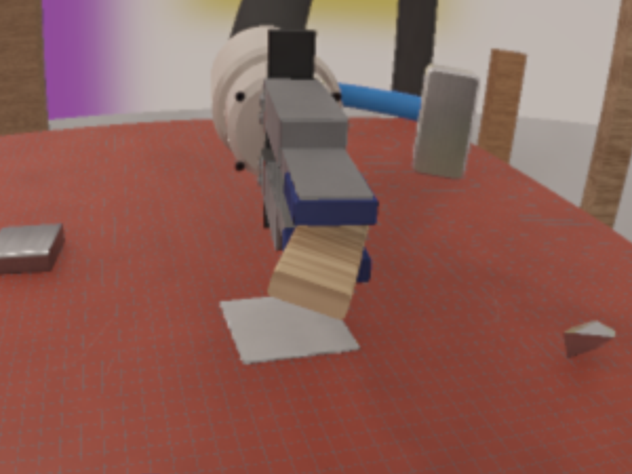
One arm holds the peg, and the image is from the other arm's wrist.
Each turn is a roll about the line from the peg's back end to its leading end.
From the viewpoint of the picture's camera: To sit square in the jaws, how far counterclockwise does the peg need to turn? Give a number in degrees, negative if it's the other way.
13
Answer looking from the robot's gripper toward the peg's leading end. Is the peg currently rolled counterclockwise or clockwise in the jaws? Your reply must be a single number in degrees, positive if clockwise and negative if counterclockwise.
-13
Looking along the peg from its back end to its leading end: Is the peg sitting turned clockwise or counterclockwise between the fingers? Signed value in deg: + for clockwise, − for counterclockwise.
-13
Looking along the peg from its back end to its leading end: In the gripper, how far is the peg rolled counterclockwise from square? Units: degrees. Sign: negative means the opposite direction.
13
